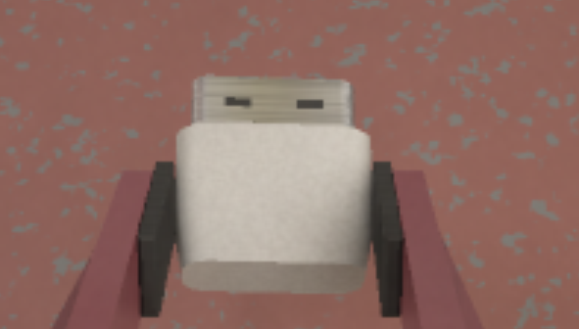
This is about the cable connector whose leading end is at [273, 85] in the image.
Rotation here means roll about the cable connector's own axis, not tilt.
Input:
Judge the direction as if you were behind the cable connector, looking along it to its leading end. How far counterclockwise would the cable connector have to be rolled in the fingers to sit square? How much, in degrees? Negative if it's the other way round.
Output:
5

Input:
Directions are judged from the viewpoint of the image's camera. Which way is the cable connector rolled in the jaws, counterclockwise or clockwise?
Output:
clockwise
